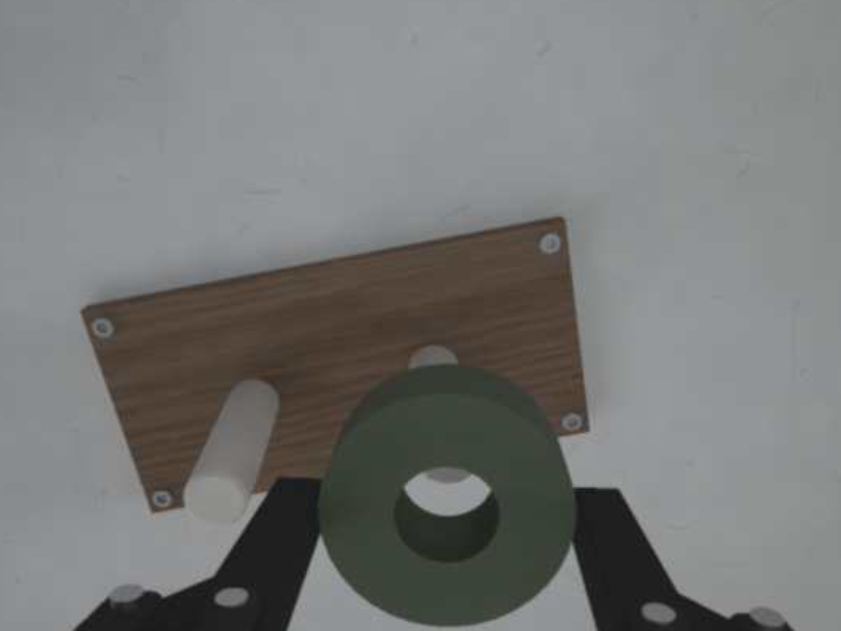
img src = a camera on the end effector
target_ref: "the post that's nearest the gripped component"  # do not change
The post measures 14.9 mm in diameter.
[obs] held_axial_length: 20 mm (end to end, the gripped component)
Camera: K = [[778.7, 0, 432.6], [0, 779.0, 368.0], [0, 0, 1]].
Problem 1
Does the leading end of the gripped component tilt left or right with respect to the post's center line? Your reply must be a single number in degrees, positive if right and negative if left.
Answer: 5

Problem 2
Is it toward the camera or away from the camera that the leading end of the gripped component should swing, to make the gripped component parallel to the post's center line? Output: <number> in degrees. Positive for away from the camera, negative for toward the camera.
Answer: -4

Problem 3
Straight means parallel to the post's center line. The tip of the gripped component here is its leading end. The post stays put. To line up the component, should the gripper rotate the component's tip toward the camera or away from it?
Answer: Rotate the tip 4° toward the camera.

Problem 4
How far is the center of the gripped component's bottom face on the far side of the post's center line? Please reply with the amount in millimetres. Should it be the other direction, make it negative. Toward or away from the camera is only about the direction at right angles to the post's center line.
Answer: -1

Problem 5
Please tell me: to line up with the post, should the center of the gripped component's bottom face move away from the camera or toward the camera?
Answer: Away

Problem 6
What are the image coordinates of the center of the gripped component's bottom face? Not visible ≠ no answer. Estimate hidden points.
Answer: (447,473)

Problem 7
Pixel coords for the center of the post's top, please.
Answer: (449,457)

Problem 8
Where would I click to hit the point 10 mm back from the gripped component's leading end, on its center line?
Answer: (447,493)

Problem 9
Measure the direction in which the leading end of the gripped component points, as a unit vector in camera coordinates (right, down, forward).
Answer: [0.03, -0.29, 0.96]

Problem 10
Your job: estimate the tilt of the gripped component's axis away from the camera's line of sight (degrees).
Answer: 25
